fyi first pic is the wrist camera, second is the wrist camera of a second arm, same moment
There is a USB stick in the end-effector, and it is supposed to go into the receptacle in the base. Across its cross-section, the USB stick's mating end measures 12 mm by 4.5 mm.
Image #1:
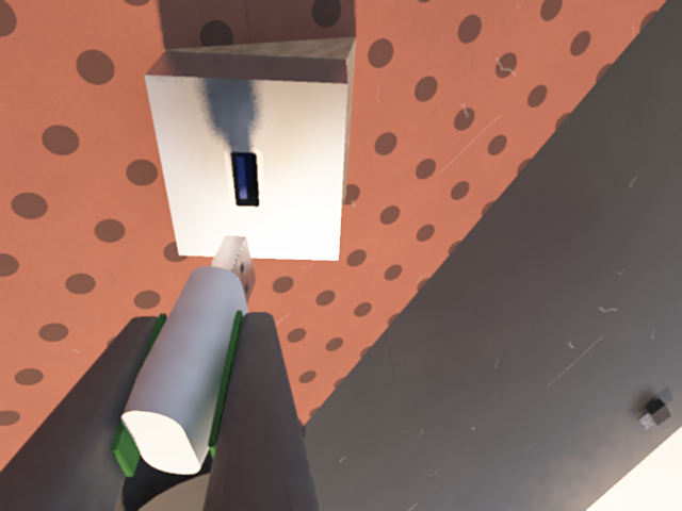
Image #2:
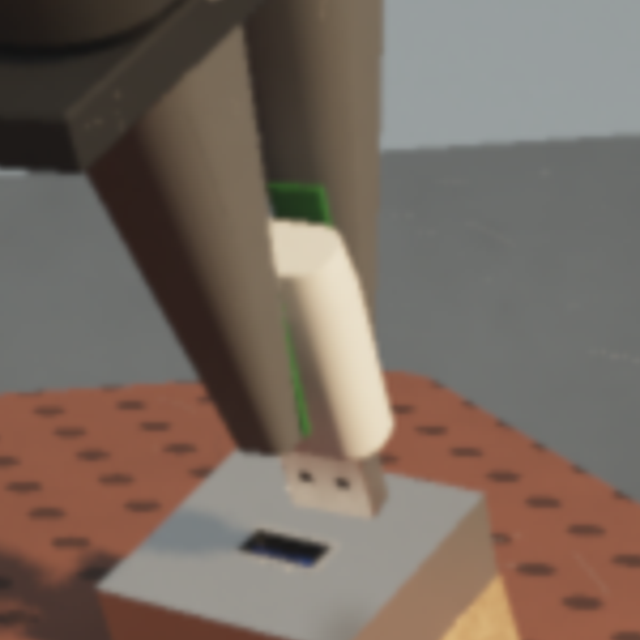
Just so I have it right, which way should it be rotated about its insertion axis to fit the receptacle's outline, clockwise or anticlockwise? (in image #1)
Clockwise

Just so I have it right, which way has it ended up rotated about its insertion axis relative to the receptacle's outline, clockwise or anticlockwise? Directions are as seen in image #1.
Anticlockwise

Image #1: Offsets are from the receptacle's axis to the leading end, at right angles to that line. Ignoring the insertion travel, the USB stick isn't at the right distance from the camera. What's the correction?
Bring it closer to the camera.

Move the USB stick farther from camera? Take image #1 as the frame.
No

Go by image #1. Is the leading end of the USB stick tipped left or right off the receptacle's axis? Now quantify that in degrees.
right, 7 degrees

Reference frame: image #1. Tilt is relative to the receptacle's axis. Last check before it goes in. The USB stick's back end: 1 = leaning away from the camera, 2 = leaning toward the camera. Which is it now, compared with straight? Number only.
1

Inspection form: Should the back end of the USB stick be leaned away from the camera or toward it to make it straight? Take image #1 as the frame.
The back end should be leaned 5° toward the camera.

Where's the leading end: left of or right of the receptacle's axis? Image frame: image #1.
right

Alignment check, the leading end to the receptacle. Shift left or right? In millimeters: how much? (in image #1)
left, 2.7 mm
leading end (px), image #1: (241, 258)
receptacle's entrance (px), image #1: (245, 180)
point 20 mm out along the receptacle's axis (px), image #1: (230, 240)
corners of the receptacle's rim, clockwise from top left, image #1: (230, 151), (256, 152), (260, 207), (235, 206)
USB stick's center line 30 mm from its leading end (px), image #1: (187, 385)
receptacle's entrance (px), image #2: (284, 548)
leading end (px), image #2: (341, 501)
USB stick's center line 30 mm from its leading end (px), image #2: (288, 315)
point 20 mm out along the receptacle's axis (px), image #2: (254, 421)
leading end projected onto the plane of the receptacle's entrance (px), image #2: (355, 566)
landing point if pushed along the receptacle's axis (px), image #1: (248, 227)

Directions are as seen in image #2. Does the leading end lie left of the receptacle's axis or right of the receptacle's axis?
right

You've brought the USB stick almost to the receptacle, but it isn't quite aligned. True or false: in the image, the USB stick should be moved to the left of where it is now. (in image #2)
True
